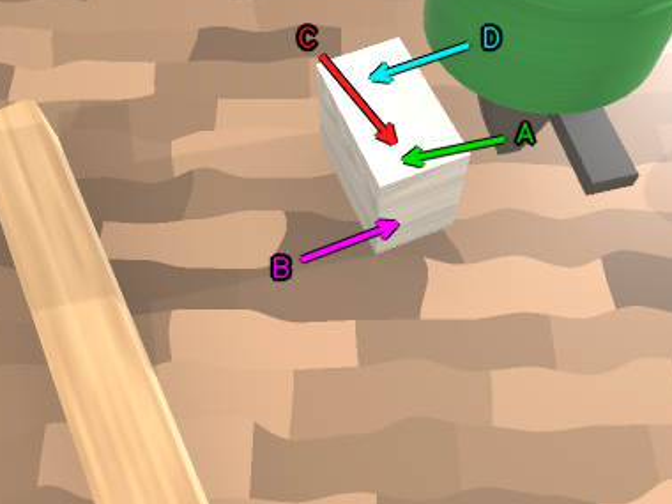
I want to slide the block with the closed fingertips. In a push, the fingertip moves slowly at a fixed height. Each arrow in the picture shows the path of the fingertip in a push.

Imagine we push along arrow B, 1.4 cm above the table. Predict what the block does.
It slides, and turns counterclockwise by about 30° (seen from above).
